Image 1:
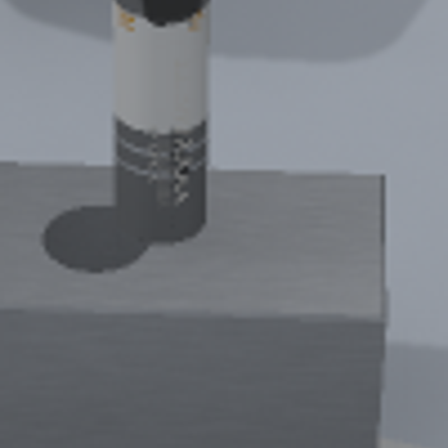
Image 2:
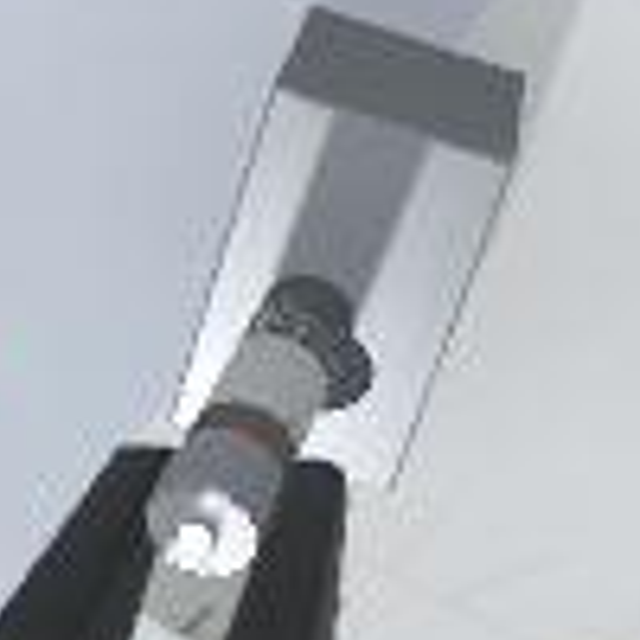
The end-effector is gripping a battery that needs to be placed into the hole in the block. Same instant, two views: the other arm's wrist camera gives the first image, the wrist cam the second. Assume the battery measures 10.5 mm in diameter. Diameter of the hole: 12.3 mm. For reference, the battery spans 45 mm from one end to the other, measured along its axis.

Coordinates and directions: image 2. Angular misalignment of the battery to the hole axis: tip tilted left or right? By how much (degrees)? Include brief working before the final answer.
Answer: Tip at [309, 313]
30 mm back along its center line: [239, 452]
If it were straight, that would be at [261, 462]
The difference has a component of 24.1 px left
At about 10.61 px/mm, that's 24.1 / 10.61 = 2.3 mm
Its rear end leans asin(2.3 / 30) = 4° that way, so its tip points right
So: right, 4 degrees
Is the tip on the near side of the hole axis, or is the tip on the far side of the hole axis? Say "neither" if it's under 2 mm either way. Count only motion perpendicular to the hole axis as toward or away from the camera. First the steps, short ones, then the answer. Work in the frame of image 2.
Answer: Image 2: tip at [309, 313], hole at [319, 368]
Image 1: tip at [160, 221], hole at [96, 238]
Let g be the gap along the axis, d the offset away from image 2's camera, and s the offset to the right in image 2
s ≈ -2.8 mm
In image 2 it looks -5.8 mm out along the axis: 0.56 g + 0.83 d + 0.01 s = -5.8
In image 1 it looks 1.8 mm out along the axis: 0.79 g + 0.04 d - 0.61 s = 1.8
Solving: g = 0.5 mm, d = -7.3 mm
So: near side
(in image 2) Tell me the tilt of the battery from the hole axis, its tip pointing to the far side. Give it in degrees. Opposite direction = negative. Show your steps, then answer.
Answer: If it were straight, the battery would be seen about 32° from end-on
It's seen about 32° from end-on
Its rear end leans 32 - 32 = 0°
So: 0
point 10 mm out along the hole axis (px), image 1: [93, 167]
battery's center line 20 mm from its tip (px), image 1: [161, 66]
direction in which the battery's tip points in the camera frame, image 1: [-0.04, 0.73, 0.69]
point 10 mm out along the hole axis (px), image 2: [305, 415]
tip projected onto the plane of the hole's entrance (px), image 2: [310, 311]
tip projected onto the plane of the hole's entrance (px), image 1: [160, 224]
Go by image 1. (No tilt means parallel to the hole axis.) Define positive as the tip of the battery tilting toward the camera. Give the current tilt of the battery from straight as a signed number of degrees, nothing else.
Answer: 4
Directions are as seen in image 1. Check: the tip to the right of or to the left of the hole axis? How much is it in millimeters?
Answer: right, 7.4 mm
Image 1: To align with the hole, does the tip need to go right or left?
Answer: left
